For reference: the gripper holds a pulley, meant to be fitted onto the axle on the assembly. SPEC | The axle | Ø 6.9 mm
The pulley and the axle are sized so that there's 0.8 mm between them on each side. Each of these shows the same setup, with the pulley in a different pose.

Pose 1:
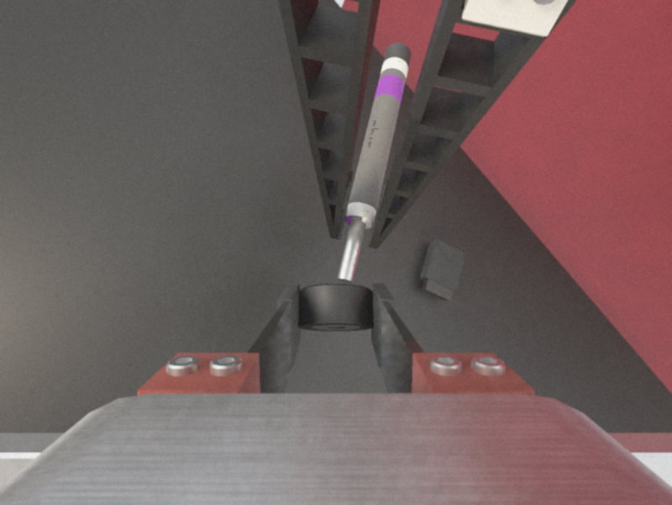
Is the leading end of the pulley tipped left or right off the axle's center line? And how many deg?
Left, 13°
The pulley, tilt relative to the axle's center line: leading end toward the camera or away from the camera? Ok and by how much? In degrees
0°
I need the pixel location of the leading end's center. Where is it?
(336, 291)
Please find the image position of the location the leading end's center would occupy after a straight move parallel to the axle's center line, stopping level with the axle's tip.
(338, 279)
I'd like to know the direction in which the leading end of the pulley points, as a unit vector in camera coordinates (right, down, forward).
[0.00, -0.95, 0.30]

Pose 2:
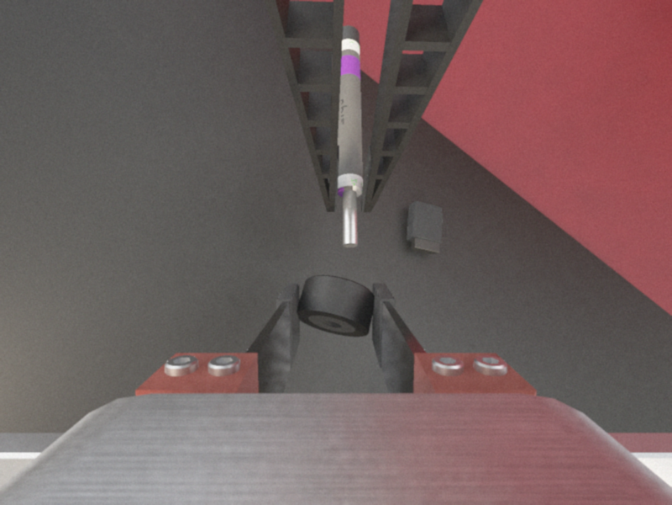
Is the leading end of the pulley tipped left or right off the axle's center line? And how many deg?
Right, 14°
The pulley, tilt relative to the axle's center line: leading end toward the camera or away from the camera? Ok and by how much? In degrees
Away, 9°
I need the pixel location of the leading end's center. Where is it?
(340, 290)
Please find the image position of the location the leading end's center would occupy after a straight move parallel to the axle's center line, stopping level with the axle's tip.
(340, 237)
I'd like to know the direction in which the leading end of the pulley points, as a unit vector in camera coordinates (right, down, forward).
[0.24, -0.87, 0.42]

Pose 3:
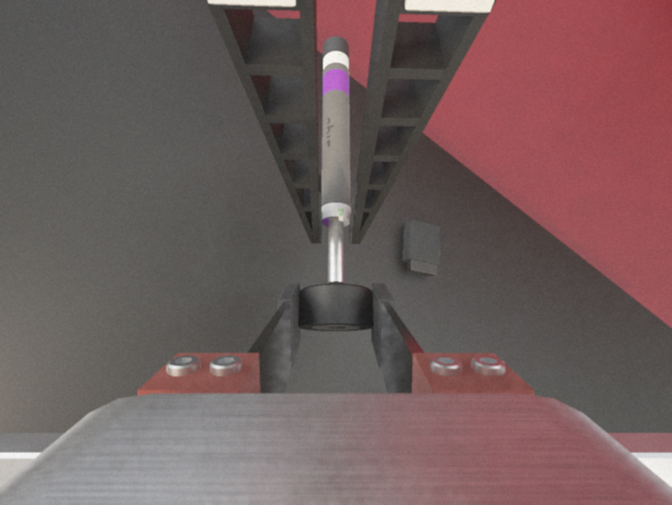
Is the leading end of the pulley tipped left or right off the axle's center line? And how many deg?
0°
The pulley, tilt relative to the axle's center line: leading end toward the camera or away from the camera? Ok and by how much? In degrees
0°
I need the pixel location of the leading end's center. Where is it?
(336, 291)
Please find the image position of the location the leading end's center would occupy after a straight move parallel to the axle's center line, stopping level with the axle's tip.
(336, 282)
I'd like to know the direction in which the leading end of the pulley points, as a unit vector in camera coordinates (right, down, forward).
[0.00, -0.95, 0.30]

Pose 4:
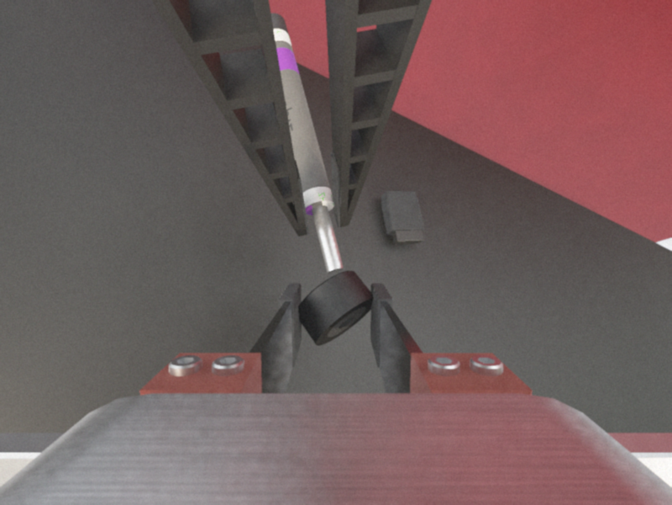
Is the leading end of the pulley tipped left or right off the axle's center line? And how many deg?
Left, 22°
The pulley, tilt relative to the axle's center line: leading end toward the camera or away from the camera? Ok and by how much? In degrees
Away, 8°
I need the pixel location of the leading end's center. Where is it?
(325, 293)
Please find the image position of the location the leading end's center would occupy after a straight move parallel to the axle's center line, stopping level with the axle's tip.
(322, 280)
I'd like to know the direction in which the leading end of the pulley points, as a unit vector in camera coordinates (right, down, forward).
[-0.58, -0.73, 0.35]

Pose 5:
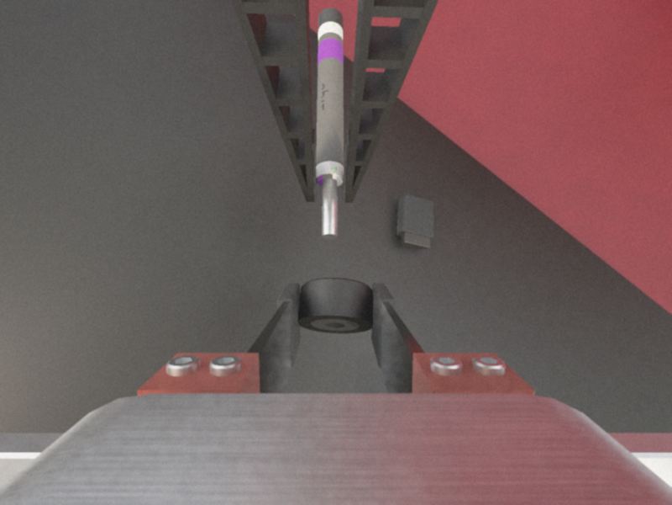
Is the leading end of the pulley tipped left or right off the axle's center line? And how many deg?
Right, 3°
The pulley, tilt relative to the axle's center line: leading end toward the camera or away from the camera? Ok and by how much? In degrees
Away, 7°
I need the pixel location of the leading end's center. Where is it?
(336, 289)
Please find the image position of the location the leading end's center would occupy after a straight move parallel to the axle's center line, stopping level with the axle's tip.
(336, 235)
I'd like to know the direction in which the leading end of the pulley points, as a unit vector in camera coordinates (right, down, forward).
[0.05, -0.91, 0.41]

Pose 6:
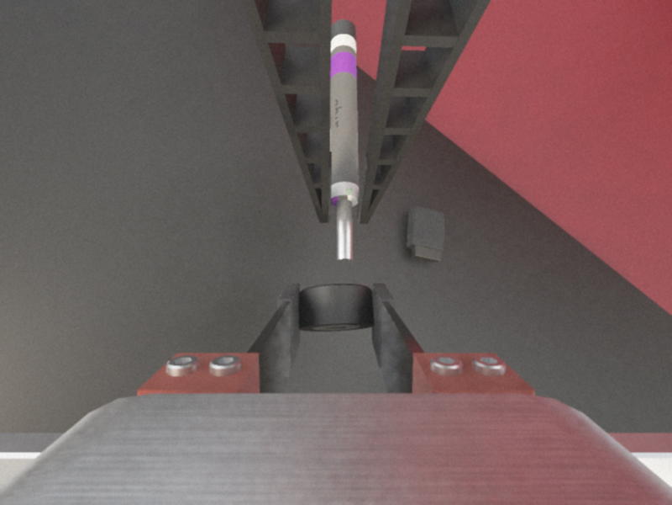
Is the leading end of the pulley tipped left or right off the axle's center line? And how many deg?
Left, 3°
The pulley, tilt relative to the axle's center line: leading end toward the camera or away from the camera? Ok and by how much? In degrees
0°
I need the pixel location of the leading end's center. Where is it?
(335, 291)
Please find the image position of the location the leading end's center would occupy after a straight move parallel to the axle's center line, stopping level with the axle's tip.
(335, 260)
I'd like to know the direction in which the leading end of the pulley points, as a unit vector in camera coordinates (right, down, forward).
[-0.05, -0.95, 0.29]

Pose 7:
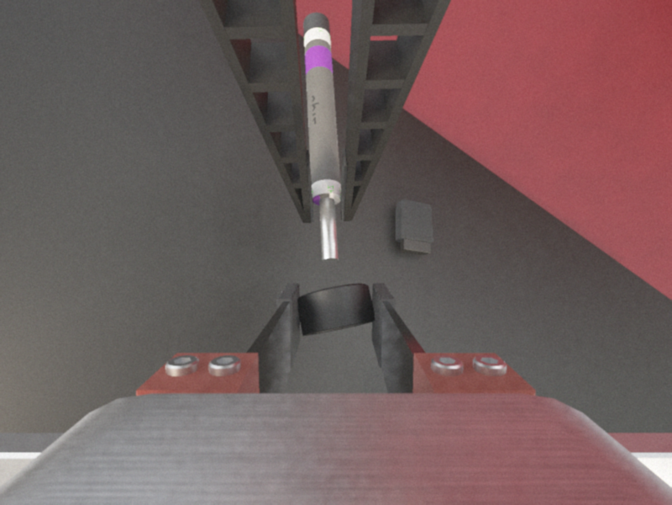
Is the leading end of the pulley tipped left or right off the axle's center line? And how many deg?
Left, 8°
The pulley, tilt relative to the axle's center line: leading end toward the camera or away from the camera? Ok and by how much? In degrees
Toward, 2°
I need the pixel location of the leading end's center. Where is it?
(332, 292)
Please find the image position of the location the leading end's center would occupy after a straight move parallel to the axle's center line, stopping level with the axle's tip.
(330, 262)
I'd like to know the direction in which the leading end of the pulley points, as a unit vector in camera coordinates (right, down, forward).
[-0.20, -0.95, 0.24]

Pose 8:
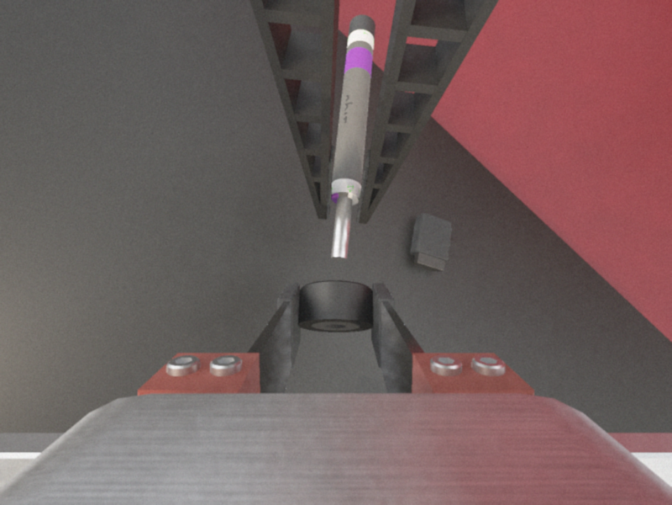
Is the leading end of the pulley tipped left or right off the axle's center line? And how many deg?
Left, 5°
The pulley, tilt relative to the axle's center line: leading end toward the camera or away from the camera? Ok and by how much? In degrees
Away, 4°
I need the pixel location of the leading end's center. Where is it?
(336, 290)
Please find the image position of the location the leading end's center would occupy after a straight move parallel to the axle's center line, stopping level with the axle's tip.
(339, 262)
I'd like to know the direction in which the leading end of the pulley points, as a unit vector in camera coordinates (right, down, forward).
[0.02, -0.93, 0.36]
